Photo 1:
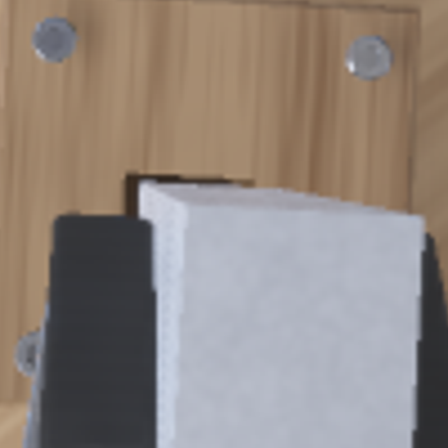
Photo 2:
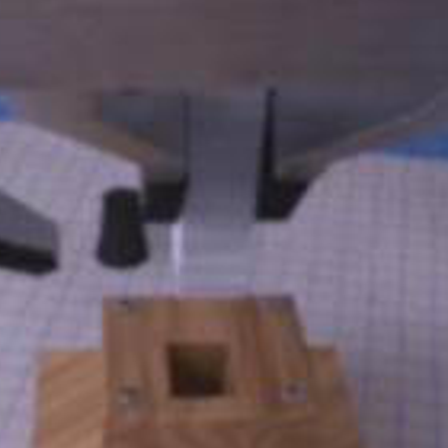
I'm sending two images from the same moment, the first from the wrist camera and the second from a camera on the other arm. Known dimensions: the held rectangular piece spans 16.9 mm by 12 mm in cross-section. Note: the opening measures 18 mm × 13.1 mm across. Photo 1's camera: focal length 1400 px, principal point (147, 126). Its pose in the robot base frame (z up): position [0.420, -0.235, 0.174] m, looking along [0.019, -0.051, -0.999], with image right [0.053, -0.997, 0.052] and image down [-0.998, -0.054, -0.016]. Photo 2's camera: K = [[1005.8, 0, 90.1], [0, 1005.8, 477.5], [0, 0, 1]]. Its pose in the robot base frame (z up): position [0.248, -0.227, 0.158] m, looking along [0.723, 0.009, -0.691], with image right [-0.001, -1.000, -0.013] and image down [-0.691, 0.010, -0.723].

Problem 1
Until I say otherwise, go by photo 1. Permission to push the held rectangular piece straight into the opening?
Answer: Yes. It's lined up and straight, so guide it straight in.
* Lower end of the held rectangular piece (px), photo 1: (206, 286)
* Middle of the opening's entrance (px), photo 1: (185, 266)
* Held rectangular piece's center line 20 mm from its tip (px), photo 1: (233, 315)
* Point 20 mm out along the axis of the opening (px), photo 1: (203, 286)
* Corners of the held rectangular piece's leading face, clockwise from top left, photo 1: (140, 181), (282, 189), (272, 391), (129, 384)
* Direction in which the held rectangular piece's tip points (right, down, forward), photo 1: [-0.05, 0.02, 1.00]
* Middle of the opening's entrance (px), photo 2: (200, 369)
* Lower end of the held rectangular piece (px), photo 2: (207, 271)
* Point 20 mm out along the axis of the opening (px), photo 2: (206, 283)
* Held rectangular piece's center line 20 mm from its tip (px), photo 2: (215, 170)
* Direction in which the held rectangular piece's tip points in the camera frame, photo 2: [0.01, 0.72, 0.69]
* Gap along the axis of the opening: 22.5 mm
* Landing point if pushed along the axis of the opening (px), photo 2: (200, 368)
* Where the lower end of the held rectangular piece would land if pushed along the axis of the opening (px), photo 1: (185, 264)
